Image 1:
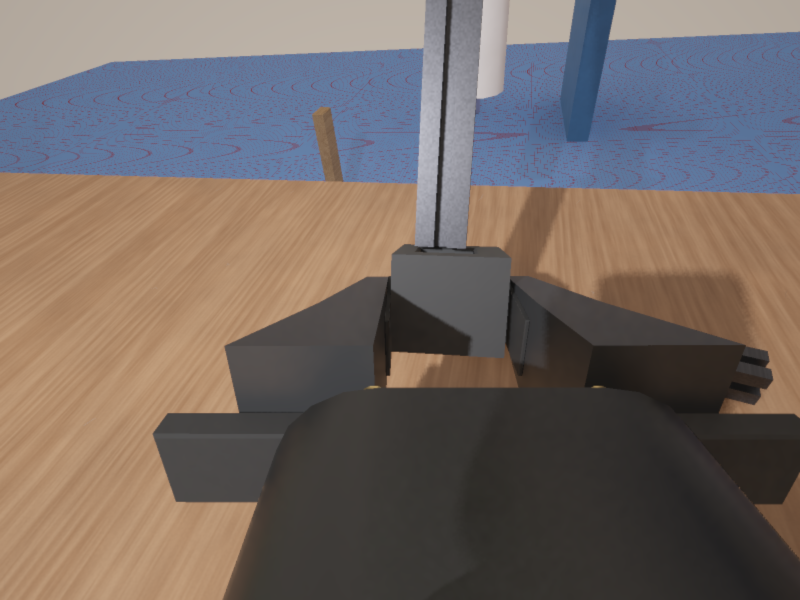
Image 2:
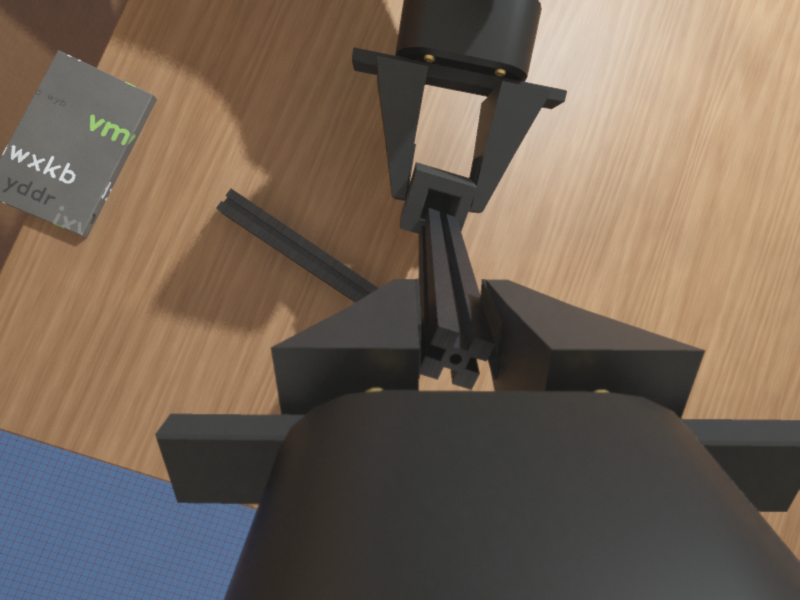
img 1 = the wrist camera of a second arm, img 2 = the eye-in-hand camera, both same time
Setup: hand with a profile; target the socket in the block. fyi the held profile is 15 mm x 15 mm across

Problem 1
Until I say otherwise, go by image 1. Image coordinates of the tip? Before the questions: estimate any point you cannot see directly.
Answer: (441, 245)
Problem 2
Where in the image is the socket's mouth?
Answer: (446, 249)
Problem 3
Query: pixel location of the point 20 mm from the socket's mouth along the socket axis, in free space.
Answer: (449, 178)
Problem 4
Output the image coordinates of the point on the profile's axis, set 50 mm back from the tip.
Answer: (451, 71)
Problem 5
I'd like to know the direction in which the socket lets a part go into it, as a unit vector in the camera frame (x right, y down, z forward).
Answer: [-0.02, 0.98, 0.22]
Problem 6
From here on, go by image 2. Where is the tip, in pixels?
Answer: (437, 226)
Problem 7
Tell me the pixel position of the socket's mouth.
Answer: (439, 209)
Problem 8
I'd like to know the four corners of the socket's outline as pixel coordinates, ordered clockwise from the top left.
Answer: (428, 188), (460, 198), (449, 228), (419, 220)
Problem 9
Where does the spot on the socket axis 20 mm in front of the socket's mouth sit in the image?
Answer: (442, 219)
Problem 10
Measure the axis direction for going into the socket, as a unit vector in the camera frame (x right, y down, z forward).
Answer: [0.02, -0.42, 0.91]
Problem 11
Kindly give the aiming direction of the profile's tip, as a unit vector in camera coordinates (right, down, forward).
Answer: [0.04, -0.43, 0.90]
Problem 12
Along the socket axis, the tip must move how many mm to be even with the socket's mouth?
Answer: 0 mm
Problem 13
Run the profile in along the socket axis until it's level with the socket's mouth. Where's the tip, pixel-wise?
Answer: (437, 226)
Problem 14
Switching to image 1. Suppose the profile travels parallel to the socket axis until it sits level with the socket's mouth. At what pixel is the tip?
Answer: (441, 246)
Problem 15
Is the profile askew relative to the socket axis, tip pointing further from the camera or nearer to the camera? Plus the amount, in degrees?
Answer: Nearer, 1 degree
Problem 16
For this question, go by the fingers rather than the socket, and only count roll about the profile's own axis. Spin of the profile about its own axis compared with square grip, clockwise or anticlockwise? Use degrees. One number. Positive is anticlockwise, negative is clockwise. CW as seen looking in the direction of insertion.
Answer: -19
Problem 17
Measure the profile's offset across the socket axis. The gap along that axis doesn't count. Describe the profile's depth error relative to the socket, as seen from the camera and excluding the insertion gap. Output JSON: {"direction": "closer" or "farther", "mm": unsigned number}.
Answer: {"direction": "farther", "mm": 9}
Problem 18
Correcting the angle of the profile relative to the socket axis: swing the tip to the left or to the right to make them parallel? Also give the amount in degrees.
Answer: Right, 1 degree
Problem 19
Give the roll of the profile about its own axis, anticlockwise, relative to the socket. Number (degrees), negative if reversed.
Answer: -3
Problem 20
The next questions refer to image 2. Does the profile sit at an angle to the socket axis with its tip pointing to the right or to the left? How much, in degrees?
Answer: Right, 1 degree
